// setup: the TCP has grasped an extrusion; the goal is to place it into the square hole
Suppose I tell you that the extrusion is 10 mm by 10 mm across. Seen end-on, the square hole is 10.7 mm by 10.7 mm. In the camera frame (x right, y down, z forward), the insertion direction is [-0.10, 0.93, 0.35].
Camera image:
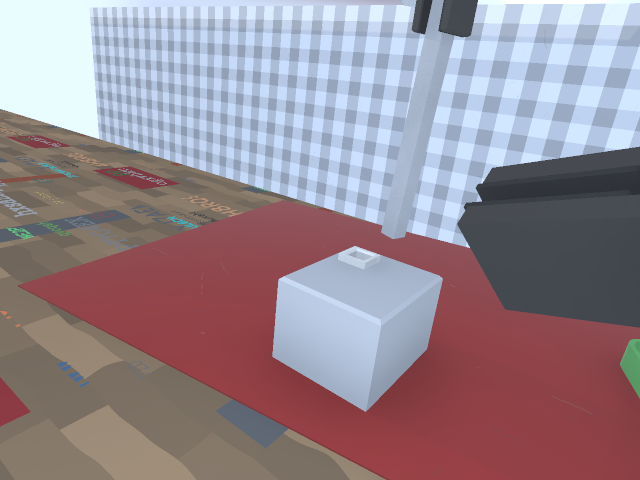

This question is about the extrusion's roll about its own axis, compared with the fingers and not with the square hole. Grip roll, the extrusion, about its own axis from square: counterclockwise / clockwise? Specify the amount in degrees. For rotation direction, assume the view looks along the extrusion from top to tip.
0°

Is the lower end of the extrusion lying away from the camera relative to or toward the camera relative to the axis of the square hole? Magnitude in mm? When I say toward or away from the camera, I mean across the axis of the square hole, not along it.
9 mm away

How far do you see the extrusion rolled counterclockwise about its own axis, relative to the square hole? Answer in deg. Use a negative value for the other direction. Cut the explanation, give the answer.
-15

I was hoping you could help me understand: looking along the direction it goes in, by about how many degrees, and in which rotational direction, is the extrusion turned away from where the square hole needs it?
15° clockwise

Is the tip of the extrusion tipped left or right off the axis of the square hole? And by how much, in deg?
3° left

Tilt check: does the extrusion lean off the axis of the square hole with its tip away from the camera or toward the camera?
away

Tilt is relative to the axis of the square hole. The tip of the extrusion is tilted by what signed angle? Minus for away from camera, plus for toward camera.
-3°

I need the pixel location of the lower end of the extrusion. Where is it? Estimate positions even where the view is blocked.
(392, 234)

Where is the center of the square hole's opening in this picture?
(360, 254)

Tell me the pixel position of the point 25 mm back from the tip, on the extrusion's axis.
(402, 192)

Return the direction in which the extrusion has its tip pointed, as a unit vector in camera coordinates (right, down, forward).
[-0.14, 0.90, 0.40]

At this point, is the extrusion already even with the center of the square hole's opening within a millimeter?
no

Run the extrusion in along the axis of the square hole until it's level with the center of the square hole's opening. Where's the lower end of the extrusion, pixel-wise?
(389, 253)
